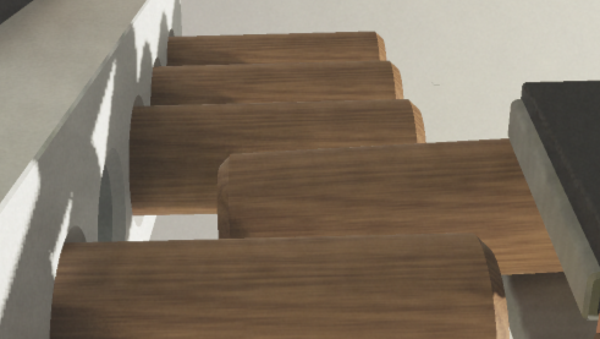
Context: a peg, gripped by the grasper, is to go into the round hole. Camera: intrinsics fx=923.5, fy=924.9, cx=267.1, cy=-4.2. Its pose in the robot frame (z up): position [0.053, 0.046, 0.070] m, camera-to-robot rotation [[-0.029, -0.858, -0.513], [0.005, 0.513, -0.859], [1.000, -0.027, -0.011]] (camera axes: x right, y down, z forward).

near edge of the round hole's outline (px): (100, 227)
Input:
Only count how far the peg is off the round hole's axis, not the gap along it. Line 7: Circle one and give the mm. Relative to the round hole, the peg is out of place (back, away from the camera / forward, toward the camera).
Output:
Forward, toward the camera, 2 mm
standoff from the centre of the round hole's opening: 17 mm
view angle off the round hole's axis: 80°
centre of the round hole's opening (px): (112, 226)
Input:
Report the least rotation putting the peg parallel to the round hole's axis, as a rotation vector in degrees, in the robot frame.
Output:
[0, -2, 0]
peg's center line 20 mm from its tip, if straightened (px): (353, 217)
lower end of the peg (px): (222, 221)
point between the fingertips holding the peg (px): (572, 191)
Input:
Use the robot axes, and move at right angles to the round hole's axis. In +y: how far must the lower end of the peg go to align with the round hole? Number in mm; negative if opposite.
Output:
-1
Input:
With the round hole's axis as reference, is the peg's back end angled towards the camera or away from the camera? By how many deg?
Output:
towards, 1°
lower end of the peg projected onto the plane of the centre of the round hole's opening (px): (110, 223)
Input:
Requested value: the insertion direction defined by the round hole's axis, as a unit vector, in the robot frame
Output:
[0.00, 0.00, -1.00]
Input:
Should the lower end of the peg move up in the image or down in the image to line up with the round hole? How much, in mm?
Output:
0 mm
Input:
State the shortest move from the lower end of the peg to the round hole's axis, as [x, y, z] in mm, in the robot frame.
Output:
[-1.7, -1.1, 0.0]
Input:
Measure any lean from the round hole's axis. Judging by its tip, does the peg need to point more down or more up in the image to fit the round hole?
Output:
up
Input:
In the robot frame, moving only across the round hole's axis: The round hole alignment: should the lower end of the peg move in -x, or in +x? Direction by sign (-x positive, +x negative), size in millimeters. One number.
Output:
2
